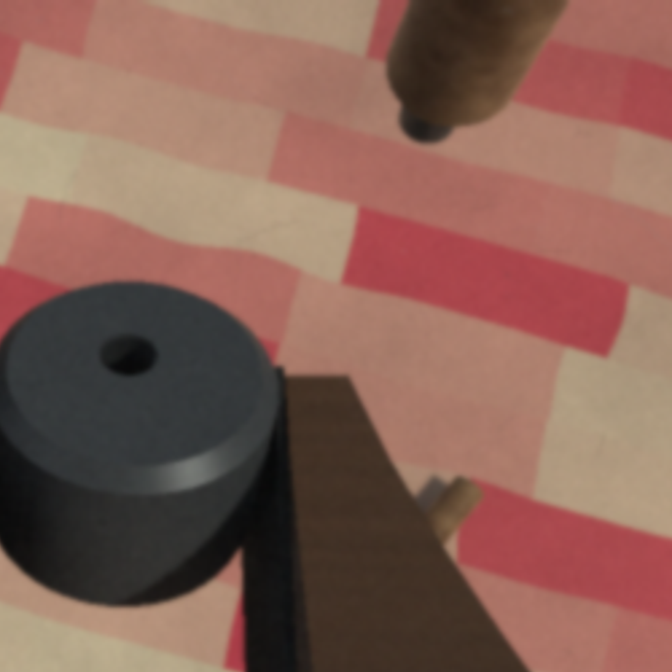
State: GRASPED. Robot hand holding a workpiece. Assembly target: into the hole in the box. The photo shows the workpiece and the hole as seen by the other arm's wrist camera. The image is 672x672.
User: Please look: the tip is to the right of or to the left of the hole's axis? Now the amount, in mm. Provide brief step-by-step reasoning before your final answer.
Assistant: Tip at (426, 119), hole at (128, 354)
Gap along the axis ≈ 22.8 mm
Pushed straight in, it lands at (352, 370)
Its miss has a component of 222.4 px to the right
Scale that way ≈ 13.2 px/mm
Offset = 222.4 / 13.2 = 16.8 mm
Final answer: 16.8 mm right

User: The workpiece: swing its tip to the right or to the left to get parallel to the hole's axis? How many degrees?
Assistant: 4° right

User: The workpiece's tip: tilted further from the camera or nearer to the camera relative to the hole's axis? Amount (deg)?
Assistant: 20° further

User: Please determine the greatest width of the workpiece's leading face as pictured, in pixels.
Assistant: 59

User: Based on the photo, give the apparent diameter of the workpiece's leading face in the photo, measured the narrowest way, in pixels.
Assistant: 51

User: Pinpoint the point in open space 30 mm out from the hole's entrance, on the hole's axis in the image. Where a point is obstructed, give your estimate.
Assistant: (171, 6)

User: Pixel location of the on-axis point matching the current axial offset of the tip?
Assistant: (158, 106)
